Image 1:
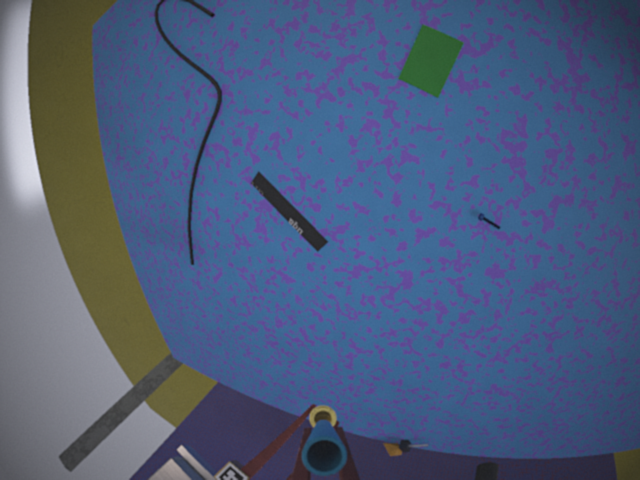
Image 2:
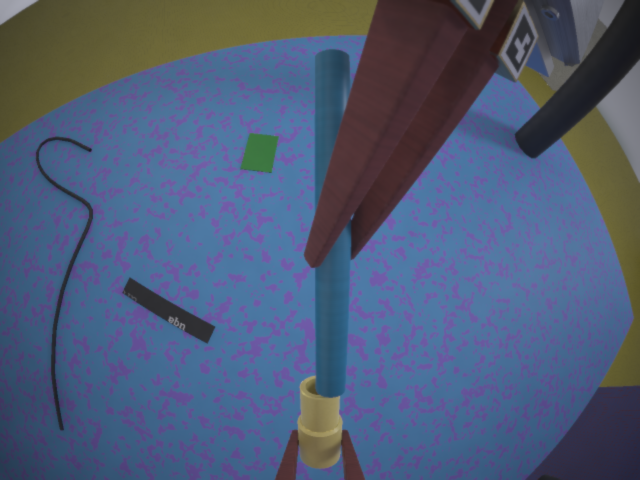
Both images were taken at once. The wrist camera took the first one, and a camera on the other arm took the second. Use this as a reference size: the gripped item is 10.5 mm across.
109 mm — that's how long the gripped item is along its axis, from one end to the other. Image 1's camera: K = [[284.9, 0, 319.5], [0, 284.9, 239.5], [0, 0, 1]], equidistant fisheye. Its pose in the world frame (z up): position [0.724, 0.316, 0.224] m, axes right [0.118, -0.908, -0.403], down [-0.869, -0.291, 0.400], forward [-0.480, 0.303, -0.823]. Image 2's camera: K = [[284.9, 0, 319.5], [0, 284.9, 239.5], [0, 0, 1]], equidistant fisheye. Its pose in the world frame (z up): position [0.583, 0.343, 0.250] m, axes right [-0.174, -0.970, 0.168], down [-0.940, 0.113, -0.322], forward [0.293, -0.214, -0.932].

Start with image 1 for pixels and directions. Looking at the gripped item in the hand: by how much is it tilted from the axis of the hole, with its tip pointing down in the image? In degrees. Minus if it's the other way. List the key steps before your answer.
Tip at (323, 428)
50 mm back along its center line: (323, 435)
If it were straight, that would be at (323, 435)
The difference has a component of 0.0 px down in the image
At about 2.18 px/mm, that's 0.0 / 2.18 = 0.0 mm
Its tail end leans asin(0.0 / 50) = 0° that way
Answer: 0
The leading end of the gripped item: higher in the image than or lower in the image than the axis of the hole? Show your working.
Tip at (323, 428), hole at (322, 418)
Gap along the axis ≈ 2.2 mm
Pushed straight in, it lands at (323, 427)
Its miss has a component of 8.9 px down in the image
Scale that way ≈ 1.56 px/mm
Offset = 8.9 / 1.56 = 5.7 mm
Answer: Lower
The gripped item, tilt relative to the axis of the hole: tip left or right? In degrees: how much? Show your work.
Tip at (323, 428)
50 mm back along its center line: (323, 435)
If it were straight, that would be at (323, 435)
The difference has a component of 0.0 px right
At about 2.37 px/mm, that's 0.0 / 2.37 = 0.0 mm
Its tail end leans asin(0.0 / 50) = 0° that way
Answer: 0 degrees
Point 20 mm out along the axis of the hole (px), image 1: (322, 420)
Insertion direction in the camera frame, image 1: [0.01, 0.56, 0.83]
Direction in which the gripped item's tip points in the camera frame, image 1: [0.01, 0.56, 0.83]
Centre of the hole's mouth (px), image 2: (319, 386)
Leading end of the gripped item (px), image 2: (330, 388)
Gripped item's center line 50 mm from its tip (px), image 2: (332, 249)
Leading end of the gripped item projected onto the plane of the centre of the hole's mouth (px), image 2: (330, 393)
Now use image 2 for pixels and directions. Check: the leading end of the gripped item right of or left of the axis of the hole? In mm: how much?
Right, 3.8 mm
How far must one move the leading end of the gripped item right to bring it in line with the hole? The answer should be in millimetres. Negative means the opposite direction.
-3.8
